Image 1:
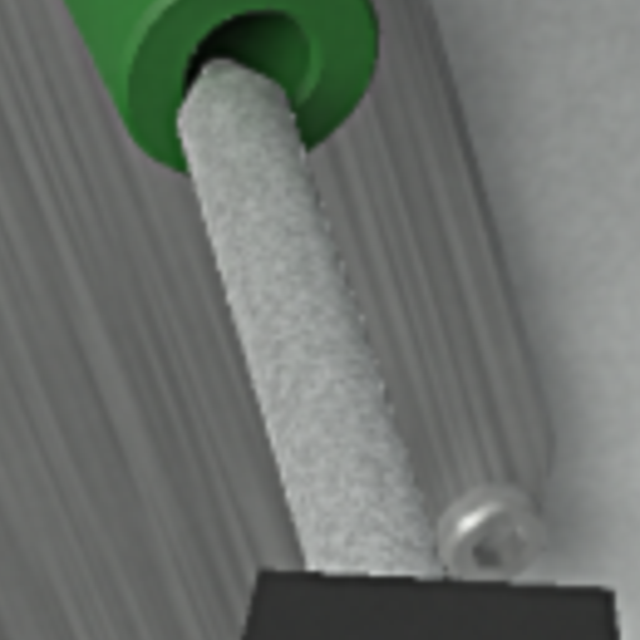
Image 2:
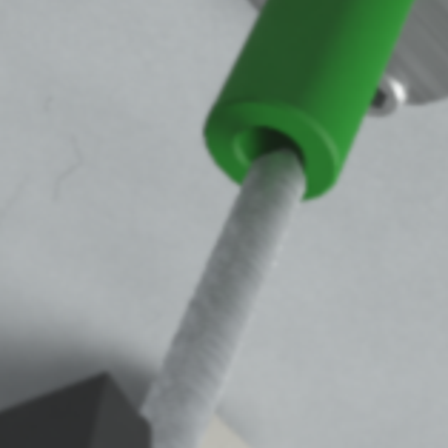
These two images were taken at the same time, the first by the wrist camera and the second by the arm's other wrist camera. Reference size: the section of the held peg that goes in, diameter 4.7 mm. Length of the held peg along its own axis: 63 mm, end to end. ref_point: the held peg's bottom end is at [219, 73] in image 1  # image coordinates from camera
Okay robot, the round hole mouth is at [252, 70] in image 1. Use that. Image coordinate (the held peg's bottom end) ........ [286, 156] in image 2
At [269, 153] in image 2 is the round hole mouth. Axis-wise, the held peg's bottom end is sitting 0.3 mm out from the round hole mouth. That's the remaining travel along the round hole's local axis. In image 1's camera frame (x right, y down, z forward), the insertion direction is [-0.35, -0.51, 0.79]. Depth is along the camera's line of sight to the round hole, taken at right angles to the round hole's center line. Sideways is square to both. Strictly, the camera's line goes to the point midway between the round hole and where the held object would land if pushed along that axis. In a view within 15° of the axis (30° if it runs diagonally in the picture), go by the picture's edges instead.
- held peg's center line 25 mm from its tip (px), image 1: [353, 498]
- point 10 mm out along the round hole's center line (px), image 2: [228, 241]
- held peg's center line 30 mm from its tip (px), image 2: [172, 423]
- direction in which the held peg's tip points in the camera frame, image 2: [0.32, -0.56, 0.77]
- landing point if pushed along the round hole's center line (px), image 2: [287, 154]
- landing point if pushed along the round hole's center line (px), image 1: [218, 70]

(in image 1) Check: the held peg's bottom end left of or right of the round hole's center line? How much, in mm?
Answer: left, 1.3 mm

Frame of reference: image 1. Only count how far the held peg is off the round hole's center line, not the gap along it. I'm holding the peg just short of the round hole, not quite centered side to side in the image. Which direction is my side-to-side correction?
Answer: Rightward.

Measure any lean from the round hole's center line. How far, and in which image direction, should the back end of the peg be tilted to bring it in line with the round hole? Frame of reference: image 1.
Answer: 7° to the right

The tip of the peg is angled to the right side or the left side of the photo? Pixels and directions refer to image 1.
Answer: It is angled to the right side.

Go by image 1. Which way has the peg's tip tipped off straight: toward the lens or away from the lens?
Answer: Toward the lens, by 2°.

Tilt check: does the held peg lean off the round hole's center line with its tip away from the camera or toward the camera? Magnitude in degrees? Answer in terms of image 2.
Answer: away, 7°

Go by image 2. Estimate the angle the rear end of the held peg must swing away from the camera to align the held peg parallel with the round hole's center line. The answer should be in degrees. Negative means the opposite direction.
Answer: 7

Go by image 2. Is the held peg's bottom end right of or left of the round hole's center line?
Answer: right
